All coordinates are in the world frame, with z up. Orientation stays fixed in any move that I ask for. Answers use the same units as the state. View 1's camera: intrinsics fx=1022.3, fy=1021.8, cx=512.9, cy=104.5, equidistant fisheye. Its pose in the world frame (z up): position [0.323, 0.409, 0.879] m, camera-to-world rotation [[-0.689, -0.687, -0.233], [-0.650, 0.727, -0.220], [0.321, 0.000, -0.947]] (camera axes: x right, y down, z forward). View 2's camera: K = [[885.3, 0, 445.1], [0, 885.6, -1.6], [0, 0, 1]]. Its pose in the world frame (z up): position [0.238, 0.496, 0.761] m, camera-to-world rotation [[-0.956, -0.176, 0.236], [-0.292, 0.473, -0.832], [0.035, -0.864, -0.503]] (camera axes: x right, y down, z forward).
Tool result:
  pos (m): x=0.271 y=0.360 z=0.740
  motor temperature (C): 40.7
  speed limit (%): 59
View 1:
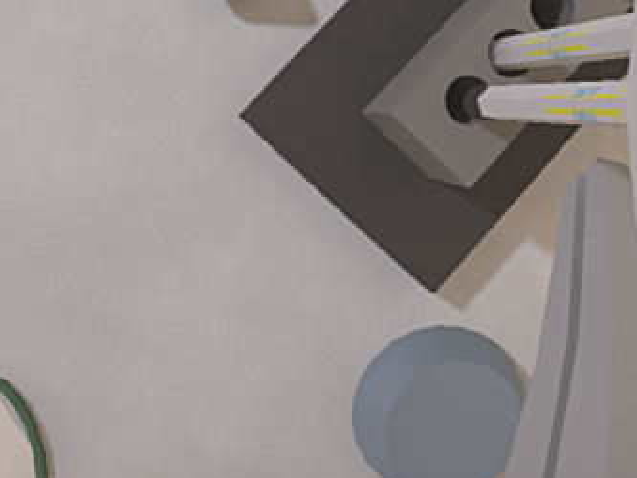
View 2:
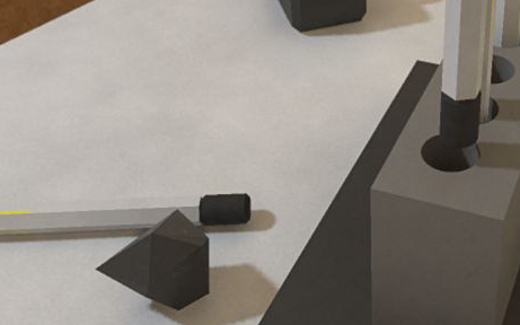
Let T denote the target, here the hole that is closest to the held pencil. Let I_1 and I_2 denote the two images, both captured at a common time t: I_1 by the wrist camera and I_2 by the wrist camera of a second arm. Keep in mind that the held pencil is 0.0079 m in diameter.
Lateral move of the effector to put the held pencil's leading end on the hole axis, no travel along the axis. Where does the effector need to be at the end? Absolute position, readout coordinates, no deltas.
x=0.272 y=0.360 z=0.740
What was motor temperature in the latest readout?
40.7 C
